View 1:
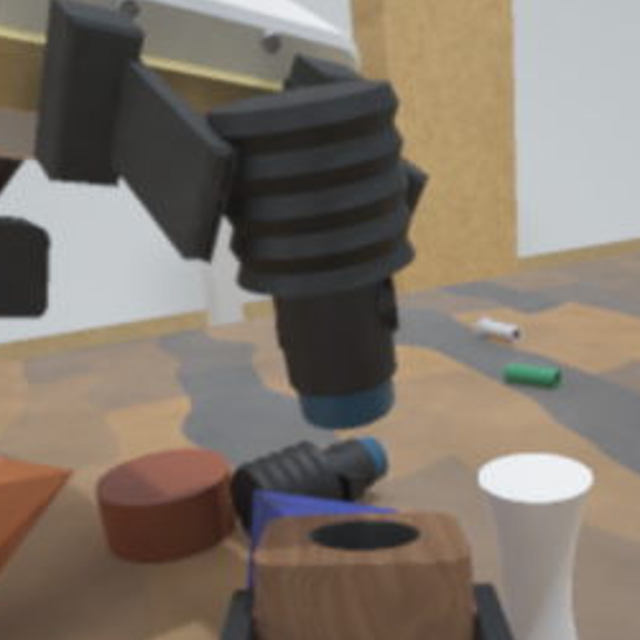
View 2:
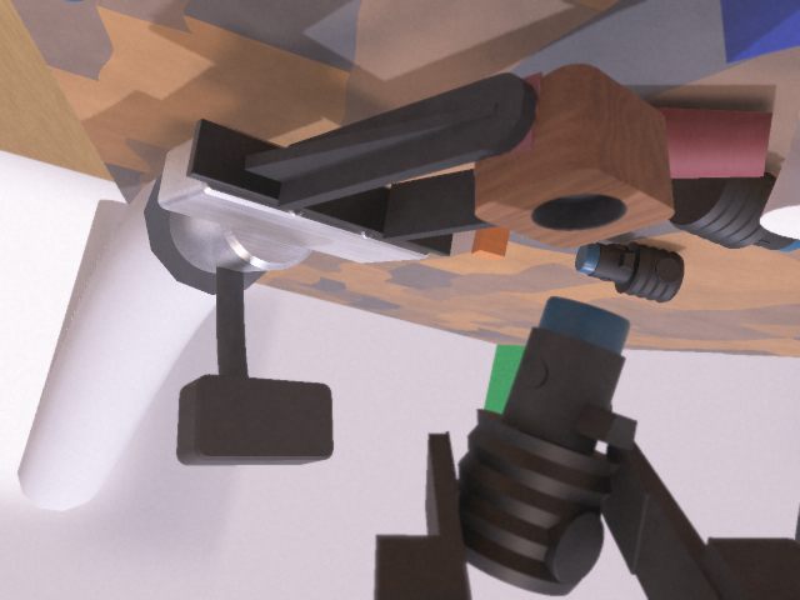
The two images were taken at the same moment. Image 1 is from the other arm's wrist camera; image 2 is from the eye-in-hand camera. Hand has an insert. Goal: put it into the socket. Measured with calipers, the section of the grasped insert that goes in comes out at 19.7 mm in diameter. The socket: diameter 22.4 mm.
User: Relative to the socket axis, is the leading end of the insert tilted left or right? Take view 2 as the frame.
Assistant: right

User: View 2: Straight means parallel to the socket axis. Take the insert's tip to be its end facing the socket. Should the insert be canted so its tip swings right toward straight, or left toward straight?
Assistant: Left

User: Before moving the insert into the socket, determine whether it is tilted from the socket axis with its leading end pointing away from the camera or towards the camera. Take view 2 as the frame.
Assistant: towards

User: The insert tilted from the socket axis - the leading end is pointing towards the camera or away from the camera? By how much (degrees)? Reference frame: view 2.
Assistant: towards, 7°

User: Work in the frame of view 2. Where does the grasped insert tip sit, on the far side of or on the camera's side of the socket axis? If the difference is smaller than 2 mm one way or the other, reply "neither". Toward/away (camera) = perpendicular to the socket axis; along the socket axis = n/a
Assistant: camera's side

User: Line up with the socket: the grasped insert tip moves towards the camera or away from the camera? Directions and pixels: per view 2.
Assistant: away
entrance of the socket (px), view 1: (364, 534)
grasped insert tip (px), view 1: (348, 407)
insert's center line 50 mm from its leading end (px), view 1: (308, 159)
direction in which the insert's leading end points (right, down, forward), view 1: [0.15, 0.88, 0.45]
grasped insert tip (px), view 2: (589, 309)
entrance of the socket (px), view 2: (578, 213)
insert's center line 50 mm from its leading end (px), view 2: (519, 514)
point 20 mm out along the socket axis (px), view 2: (582, 290)
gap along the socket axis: 25.9 mm
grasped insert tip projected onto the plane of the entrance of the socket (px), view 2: (583, 207)
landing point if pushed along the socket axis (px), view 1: (352, 530)
